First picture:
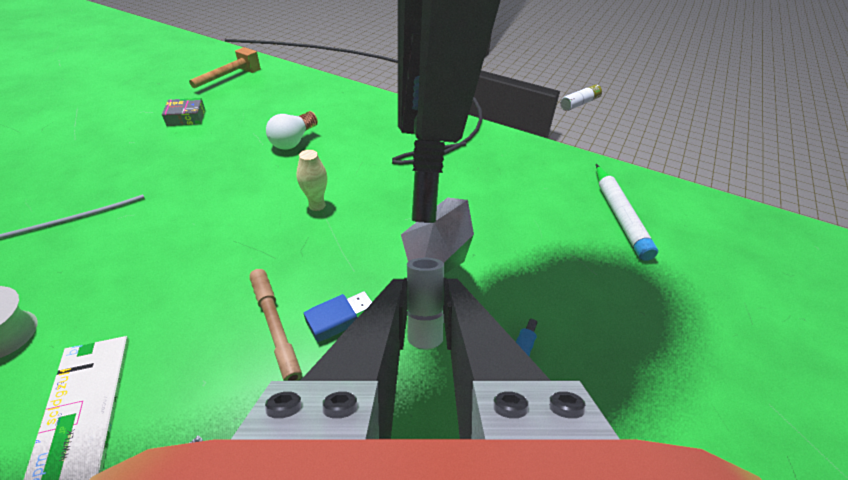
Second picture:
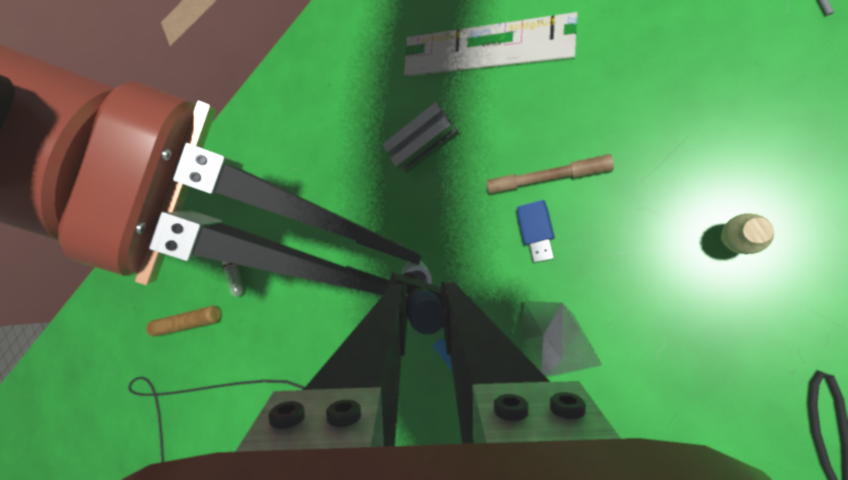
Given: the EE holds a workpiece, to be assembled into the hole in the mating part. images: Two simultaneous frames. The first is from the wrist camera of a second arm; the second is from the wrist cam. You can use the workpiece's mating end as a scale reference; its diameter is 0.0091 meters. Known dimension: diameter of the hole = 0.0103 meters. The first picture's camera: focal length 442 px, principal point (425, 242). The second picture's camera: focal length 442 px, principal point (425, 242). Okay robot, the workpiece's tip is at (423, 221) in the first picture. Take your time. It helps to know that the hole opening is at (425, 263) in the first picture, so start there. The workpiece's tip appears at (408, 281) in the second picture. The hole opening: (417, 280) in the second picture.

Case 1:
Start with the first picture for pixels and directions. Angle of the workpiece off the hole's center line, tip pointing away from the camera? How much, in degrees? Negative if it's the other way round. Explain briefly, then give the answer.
If it were straight, the workpiece would be seen about 75° from end-on
It's seen about 84° from end-on
Its tail end leans 84 - 75 = 9° further from the camera, so its tip points nearer to the camera
Answer: -9

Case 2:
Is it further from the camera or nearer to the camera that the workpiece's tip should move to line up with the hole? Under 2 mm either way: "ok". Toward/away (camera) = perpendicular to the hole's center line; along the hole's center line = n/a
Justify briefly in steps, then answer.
Tip at (423, 221), hole at (425, 263)
Gap along the axis ≈ 18.6 mm
Pushed straight in, it lands at (423, 268)
Its miss has a component of 4.7 px nearer to the camera
Scale that way ≈ 0.92 px/mm
Offset = 4.7 / 0.92 = 5.1 mm
Answer: Further

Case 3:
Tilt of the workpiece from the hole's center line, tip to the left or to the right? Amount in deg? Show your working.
Tip at (423, 221)
20 mm back along its center line: (427, 166)
If it were straight, that would be at (423, 166)
The difference has a component of 3.8 px to the right
At about 2.8 px/mm, that's 3.8 / 2.8 = 1.4 mm
Its tail end leans asin(1.4 / 20) = 4° that way, so its tip points to the left
Answer: Left, 4 degrees
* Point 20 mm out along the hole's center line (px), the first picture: (425, 214)
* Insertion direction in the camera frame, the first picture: [0.00, 0.95, 0.30]
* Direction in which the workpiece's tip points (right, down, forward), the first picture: [-0.07, 0.99, 0.15]
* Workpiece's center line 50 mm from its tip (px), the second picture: (428, 317)
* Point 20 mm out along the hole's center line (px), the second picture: (419, 286)
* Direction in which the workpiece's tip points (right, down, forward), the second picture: [-0.18, -0.17, 0.97]
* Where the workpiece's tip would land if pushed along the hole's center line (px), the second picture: (408, 275)

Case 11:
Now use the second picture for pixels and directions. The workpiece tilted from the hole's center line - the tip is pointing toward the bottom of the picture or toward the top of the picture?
Up

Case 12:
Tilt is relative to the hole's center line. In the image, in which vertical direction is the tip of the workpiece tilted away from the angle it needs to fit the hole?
Up
